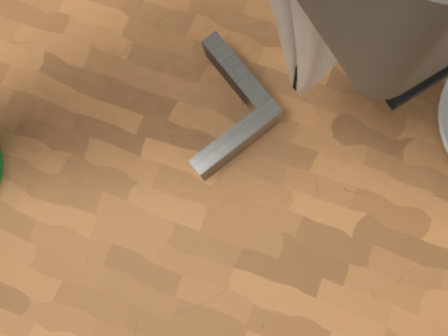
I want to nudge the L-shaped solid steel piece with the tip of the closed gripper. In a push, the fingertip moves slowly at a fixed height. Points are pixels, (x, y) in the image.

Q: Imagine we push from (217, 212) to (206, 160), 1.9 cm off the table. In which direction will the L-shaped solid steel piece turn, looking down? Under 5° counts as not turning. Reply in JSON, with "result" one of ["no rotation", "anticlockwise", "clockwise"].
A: {"result": "clockwise"}
